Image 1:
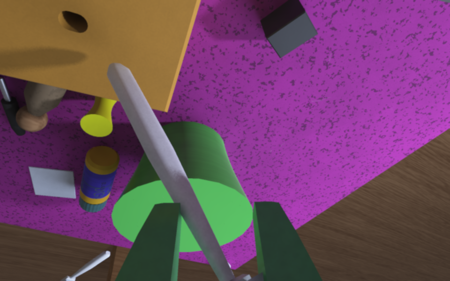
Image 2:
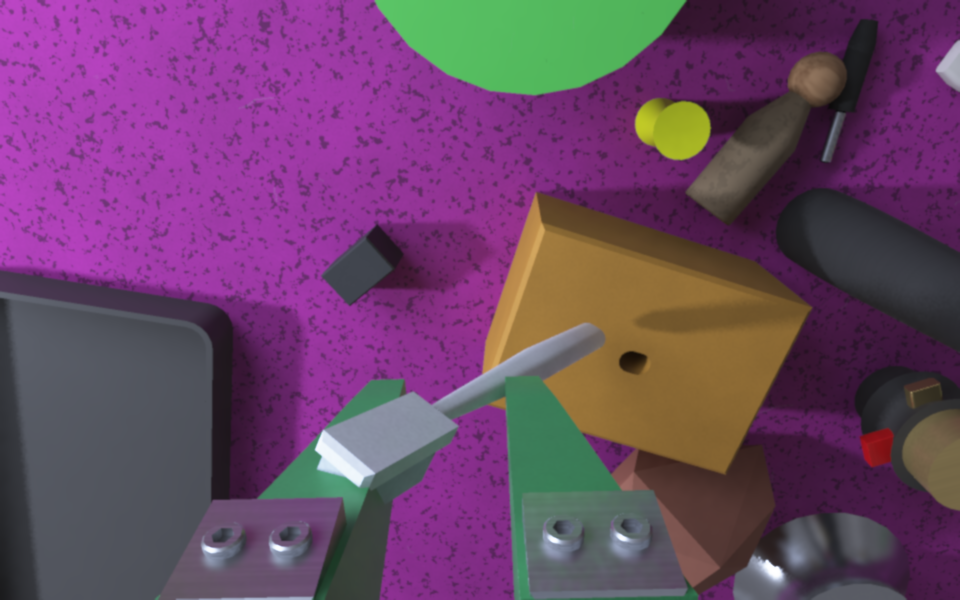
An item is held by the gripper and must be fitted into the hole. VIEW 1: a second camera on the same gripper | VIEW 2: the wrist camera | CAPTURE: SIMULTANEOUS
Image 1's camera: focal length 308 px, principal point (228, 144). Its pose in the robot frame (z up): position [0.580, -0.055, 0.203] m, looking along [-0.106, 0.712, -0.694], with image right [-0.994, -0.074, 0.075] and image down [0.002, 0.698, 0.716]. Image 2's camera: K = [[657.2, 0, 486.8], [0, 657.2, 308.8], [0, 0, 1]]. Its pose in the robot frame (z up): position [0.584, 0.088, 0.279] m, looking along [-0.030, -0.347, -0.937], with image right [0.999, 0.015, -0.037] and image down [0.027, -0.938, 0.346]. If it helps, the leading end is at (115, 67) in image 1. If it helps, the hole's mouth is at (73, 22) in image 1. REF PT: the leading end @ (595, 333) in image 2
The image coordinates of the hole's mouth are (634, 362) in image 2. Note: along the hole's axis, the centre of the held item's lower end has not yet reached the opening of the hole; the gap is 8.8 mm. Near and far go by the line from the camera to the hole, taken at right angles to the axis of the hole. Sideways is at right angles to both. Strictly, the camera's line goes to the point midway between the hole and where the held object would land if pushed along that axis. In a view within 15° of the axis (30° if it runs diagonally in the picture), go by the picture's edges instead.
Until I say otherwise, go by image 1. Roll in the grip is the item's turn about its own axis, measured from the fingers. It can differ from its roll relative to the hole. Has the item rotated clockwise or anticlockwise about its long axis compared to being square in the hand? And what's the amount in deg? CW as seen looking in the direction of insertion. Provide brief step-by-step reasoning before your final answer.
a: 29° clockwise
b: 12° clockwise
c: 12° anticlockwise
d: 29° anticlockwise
Across its leading end, its midline runs from (108, 66) to (122, 67)
Square in the fingers, that would run from (108, 69) to (122, 64)
So it's rolled about 29° clockwise
Answer: a
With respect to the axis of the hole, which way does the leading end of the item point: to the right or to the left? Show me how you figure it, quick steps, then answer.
Leading end at (115, 67)
50 mm back along its center line: (167, 165)
If it were straight, that would be at (83, 163)
The difference has a component of 78.7 px to the right
At about 3.38 px/mm, that's 78.7 / 3.38 = 23.3 mm
Its tail end leans asin(23.3 / 50) = 28° that way, so its leading end points to the left
Answer: left
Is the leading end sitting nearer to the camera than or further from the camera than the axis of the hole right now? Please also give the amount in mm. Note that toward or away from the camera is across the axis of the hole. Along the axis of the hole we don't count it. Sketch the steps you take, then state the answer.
Image 1: leading end at (115, 67), hole at (73, 22)
Image 2: leading end at (595, 333), hole at (634, 362)
Let g be the gap along the axis, d the offset away from image 1's camera, and s the offset to the right in image 1
s ≈ 19.4 mm
In image 1 it looks 5.4 mm out along the axis: 0.52 g + 0.85 d - 0.12 s = 5.4
In image 2 it looks -12.3 mm out along the axis: 0.45 g - 0.48 d - 0.75 s = -12.3
Solving: g = 8.9 mm, d = 3.7 mm
Answer: further, 3.7 mm
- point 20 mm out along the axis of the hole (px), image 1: (56, 48)
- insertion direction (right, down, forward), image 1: [-0.07, -0.72, 0.69]
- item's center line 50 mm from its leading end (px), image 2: (525, 369)
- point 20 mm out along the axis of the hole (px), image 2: (646, 391)
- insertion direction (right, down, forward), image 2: [0.04, -0.35, 0.94]
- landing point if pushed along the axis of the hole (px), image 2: (592, 322)
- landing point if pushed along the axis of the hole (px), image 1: (119, 55)
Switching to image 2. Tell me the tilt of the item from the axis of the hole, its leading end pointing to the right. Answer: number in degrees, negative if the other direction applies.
20
